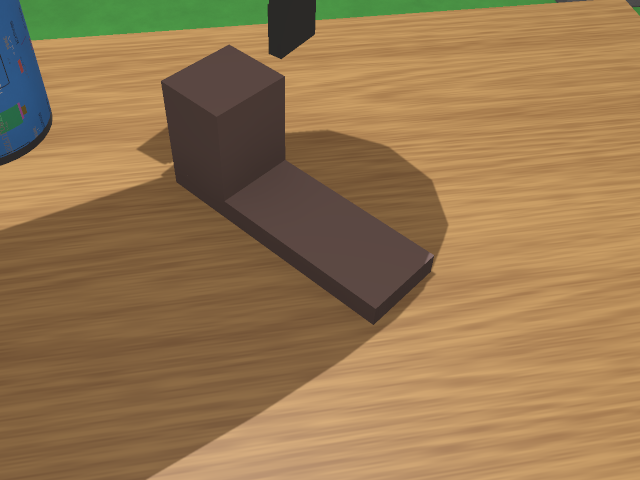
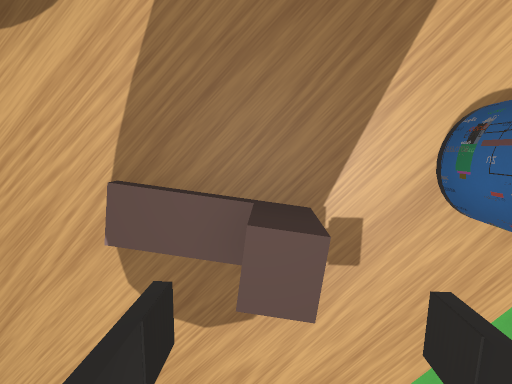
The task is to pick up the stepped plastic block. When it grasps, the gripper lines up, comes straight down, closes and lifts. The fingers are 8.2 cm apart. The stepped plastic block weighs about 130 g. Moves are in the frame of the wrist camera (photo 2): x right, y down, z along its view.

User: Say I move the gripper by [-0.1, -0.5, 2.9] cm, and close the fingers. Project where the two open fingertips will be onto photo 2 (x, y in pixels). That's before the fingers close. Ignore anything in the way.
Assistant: [189, 273] and [380, 280]

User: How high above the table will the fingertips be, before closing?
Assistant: 6.8 cm

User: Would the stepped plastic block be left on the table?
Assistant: Yes

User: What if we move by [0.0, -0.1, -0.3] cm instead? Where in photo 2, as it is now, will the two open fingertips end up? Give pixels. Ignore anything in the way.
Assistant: [171, 313] and [431, 325]

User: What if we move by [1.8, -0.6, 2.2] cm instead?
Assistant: [233, 275] and [437, 283]

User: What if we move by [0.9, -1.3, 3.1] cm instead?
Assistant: [215, 252] and [403, 258]
